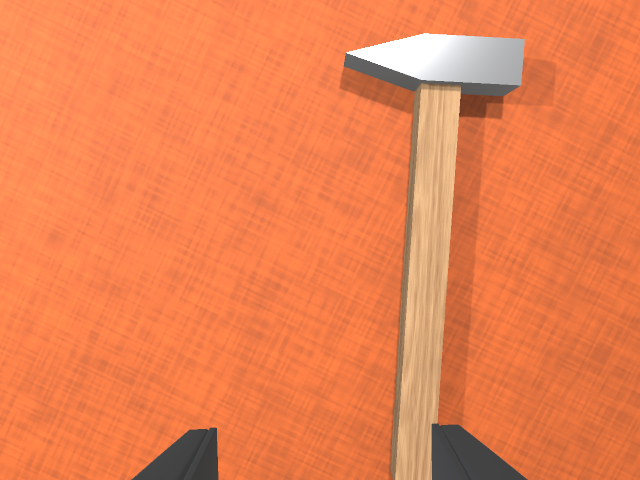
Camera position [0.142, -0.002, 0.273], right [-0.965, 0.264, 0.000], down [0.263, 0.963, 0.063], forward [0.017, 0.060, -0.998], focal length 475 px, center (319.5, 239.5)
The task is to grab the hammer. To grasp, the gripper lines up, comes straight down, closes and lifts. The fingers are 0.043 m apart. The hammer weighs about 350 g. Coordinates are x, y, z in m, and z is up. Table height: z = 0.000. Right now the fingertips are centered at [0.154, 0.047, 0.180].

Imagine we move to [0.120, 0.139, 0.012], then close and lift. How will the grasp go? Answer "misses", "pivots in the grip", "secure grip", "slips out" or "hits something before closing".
pivots in the grip

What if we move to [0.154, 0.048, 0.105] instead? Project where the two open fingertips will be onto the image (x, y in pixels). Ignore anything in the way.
[264, 355] and [383, 353]

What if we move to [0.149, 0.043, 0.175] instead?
[243, 427] and [446, 423]

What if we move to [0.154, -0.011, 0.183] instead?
[128, 180] and [358, 176]

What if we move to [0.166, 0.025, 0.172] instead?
[144, 359] and [342, 356]

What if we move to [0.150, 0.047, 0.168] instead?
[247, 427] and [436, 424]
